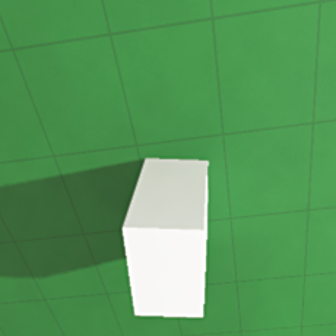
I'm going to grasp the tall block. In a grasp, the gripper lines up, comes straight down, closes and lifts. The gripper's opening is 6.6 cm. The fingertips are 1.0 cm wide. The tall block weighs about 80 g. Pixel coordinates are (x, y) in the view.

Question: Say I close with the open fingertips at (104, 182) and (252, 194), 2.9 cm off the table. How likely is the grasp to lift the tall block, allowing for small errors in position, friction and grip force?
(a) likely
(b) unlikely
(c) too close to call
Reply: a
